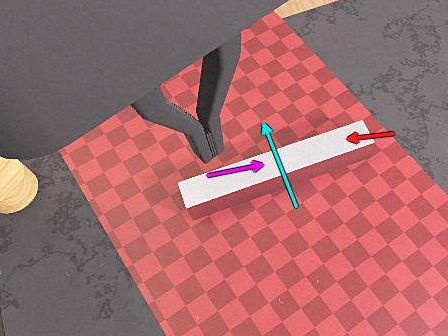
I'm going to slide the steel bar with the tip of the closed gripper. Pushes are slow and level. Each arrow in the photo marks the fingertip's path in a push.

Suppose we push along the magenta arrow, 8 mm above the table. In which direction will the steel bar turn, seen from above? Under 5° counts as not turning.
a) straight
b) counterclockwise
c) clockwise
a
